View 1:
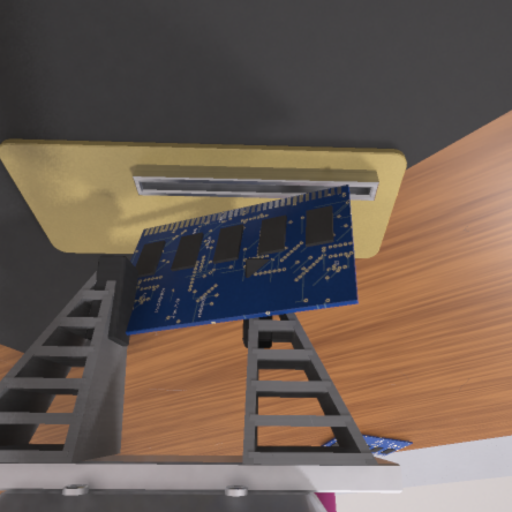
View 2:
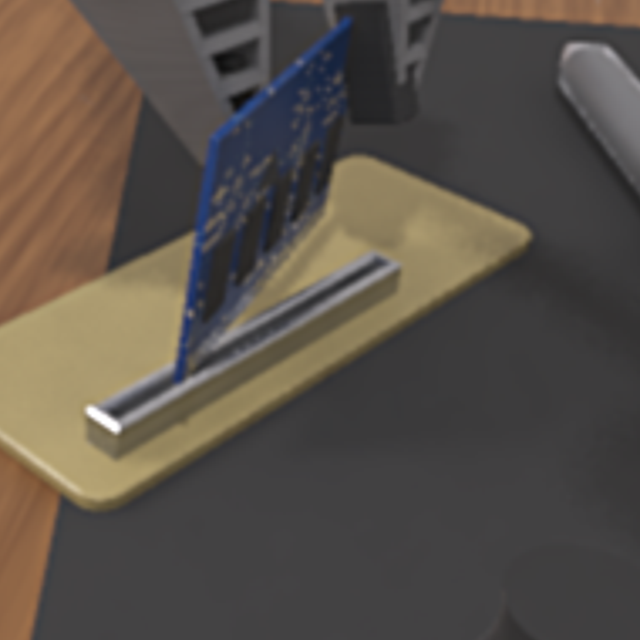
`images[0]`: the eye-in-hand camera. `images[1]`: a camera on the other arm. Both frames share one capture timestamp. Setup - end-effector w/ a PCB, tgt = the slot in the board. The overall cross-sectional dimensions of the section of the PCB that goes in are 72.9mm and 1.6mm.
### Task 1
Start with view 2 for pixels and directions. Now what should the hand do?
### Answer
Swing the PCB's tail end 4° to the left, pivoting on its leading end. Twist it 19° clockwise, as seen from its tail end. Move the PCB 1.0 mm to the right and 8.2 mm nearer to the camera. Then push it straight in.
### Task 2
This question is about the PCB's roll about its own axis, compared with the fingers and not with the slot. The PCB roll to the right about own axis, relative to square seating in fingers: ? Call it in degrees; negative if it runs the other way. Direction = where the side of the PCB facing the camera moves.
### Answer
19
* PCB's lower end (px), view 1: (239, 209)
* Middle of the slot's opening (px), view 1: (256, 189)
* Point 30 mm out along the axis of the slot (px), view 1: (253, 257)
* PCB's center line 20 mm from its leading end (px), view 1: (230, 252)
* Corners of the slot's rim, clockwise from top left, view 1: (141, 183), (370, 188), (368, 196), (143, 190)
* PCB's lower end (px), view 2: (256, 290)
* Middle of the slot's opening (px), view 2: (257, 329)
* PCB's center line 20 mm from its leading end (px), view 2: (273, 195)
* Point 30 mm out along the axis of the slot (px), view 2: (274, 185)
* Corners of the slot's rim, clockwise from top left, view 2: (106, 408), (373, 257), (386, 263), (118, 417)
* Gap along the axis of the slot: 3.3 mm
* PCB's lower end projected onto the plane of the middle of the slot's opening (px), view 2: (254, 304)
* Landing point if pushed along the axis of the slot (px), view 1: (239, 203)
